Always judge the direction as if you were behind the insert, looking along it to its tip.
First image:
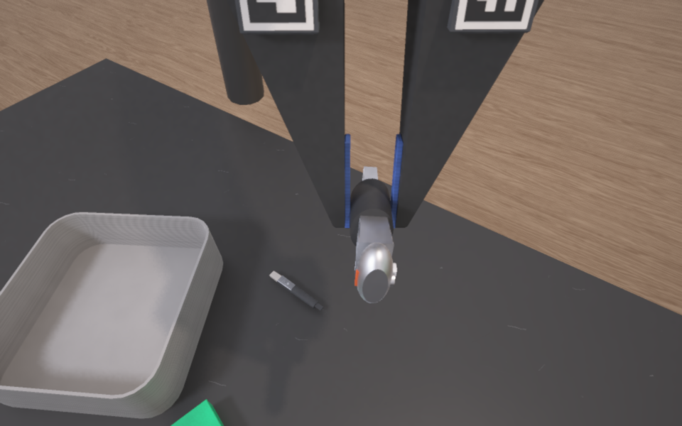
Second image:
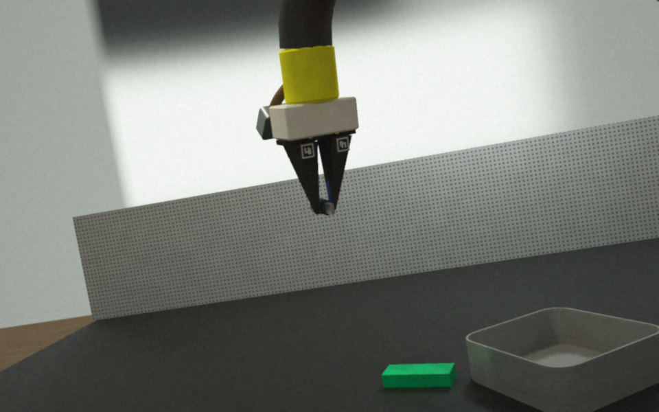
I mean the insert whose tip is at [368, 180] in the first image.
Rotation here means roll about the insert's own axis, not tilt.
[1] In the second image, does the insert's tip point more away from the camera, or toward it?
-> Toward
